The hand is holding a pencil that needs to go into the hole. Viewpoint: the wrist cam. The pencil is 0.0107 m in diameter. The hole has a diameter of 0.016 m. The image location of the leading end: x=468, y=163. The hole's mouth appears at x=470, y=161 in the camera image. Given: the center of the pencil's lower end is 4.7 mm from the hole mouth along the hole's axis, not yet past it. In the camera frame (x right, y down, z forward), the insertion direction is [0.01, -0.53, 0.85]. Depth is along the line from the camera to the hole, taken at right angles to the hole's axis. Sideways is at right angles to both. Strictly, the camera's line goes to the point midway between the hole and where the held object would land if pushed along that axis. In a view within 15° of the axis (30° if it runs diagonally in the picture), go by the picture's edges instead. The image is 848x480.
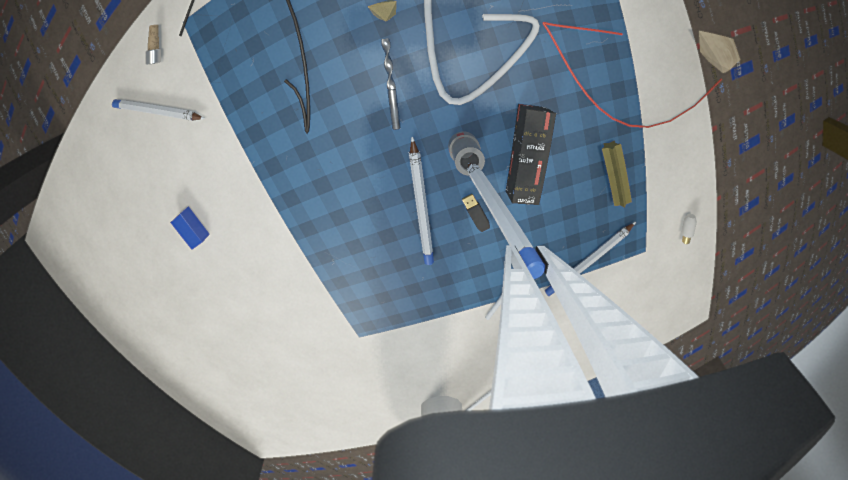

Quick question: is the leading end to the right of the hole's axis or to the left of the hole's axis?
Left
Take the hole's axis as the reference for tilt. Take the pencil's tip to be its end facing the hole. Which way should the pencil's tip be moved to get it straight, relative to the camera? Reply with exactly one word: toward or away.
away
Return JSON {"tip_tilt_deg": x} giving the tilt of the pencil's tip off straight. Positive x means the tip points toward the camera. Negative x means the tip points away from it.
{"tip_tilt_deg": 4}
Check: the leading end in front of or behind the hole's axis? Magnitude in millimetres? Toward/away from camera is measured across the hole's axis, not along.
In front, 0.7 mm
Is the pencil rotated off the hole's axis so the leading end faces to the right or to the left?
Left
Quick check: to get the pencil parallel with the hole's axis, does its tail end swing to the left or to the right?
Left
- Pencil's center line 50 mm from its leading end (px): x=485, y=188
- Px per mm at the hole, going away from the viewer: 1.1
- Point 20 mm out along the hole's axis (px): x=473, y=169
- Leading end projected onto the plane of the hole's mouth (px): x=468, y=161
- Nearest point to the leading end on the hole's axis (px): x=470, y=163
